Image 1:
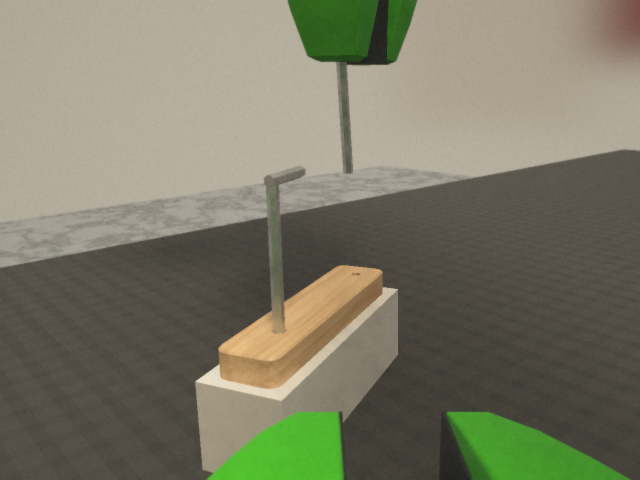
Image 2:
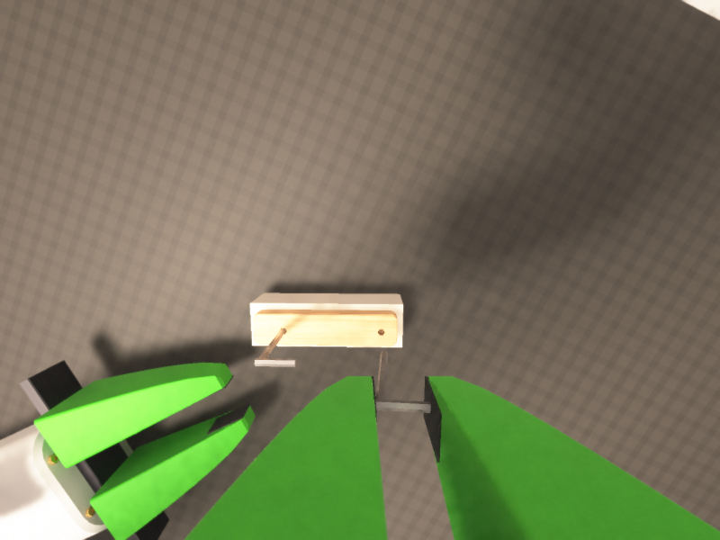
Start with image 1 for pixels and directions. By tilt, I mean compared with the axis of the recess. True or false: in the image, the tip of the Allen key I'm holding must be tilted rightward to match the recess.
False
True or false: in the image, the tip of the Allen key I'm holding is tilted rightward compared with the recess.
True
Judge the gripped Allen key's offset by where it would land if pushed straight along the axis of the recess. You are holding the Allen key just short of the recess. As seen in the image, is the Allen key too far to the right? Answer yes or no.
No
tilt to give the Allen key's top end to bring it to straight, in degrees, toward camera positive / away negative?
-2.4°
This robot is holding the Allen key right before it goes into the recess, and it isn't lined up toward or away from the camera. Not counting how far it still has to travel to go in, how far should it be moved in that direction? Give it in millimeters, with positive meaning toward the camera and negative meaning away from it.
+1 mm
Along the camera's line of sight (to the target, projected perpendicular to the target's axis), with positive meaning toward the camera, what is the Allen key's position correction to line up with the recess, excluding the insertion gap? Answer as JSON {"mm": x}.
{"mm": 1}
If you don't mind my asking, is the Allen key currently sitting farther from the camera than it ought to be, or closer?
farther
